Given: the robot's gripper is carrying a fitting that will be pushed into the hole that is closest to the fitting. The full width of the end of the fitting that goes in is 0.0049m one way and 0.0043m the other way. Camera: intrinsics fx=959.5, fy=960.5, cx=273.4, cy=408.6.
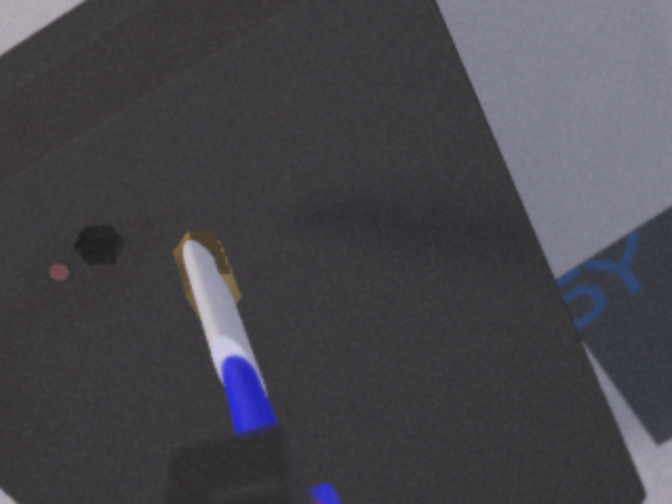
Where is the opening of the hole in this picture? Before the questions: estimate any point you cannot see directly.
(100, 246)
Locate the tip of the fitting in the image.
(199, 250)
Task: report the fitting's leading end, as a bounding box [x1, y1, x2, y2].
[174, 229, 223, 271]
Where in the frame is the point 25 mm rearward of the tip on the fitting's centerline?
(251, 409)
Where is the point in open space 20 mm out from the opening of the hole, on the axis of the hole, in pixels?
(93, 363)
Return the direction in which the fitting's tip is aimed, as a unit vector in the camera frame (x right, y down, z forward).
[-0.21, -0.59, 0.78]
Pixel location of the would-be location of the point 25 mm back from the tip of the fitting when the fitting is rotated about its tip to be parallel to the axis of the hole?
(214, 428)
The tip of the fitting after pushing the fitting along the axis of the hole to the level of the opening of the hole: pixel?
(194, 195)
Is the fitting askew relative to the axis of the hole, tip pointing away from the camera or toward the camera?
Away
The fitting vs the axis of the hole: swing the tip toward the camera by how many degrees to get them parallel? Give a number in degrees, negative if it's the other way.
4
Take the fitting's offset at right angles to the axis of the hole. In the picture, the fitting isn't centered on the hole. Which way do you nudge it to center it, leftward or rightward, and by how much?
Leftward, 9.6 mm
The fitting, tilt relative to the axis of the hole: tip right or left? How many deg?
Left, 6 degrees
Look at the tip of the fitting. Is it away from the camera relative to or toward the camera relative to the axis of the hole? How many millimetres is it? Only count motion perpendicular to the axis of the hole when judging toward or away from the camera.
Toward, 6.1 mm
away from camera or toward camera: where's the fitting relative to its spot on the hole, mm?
toward camera, 6.1 mm
